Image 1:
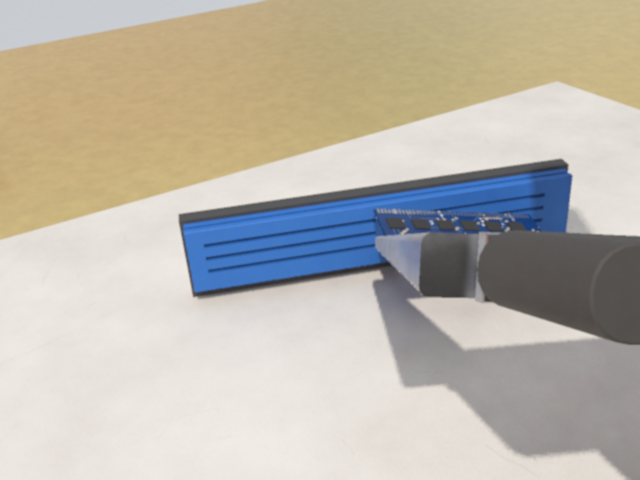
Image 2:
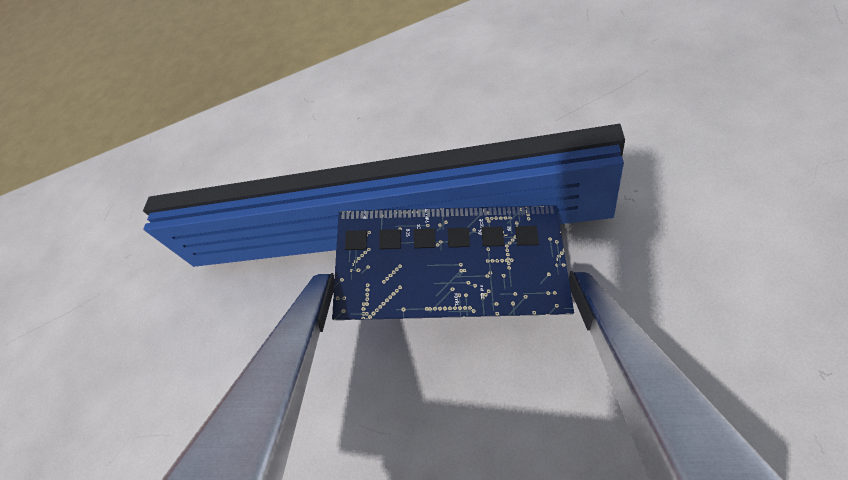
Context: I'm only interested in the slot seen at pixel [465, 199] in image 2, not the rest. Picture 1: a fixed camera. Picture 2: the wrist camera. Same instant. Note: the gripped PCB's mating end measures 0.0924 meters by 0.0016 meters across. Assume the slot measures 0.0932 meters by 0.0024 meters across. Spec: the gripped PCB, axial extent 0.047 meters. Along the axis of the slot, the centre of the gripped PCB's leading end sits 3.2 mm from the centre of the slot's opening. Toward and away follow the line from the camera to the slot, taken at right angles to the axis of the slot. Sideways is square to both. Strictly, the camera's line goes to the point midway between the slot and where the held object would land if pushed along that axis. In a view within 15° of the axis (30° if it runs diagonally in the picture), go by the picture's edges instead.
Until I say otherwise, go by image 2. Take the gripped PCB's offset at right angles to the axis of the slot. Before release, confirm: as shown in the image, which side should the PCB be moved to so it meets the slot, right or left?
Right

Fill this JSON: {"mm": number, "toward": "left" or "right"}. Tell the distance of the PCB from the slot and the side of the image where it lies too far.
{"mm": 8, "toward": "left"}

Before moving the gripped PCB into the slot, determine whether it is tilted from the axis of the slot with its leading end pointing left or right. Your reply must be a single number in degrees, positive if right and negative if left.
-2

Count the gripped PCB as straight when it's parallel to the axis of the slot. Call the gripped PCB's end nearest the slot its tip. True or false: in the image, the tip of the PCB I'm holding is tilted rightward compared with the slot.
False

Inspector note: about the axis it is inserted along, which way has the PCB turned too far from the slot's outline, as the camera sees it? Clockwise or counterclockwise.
clockwise

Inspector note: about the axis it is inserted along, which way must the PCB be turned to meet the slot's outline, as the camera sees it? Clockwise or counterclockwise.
counterclockwise

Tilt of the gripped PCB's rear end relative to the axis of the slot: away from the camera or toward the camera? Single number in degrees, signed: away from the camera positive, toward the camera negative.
7

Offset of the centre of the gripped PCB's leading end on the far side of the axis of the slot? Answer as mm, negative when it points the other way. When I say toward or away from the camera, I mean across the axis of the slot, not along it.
2
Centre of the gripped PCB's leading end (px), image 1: x=453, y=212
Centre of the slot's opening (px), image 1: x=465, y=206
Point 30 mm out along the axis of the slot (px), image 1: x=485, y=233
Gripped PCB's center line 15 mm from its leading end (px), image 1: x=462, y=228
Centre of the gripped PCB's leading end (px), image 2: x=447, y=208
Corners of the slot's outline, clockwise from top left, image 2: x=364, y=211, x=575, y=183, x=575, y=187, x=365, y=214
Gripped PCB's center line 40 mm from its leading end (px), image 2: x=452, y=299
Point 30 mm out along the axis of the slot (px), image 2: x=467, y=261
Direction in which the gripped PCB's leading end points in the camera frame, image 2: [-0.02, -0.91, 0.42]
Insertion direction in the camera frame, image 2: [0.01, -0.85, 0.53]
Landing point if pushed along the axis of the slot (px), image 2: x=447, y=202
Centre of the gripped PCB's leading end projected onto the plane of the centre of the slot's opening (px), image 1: x=451, y=209
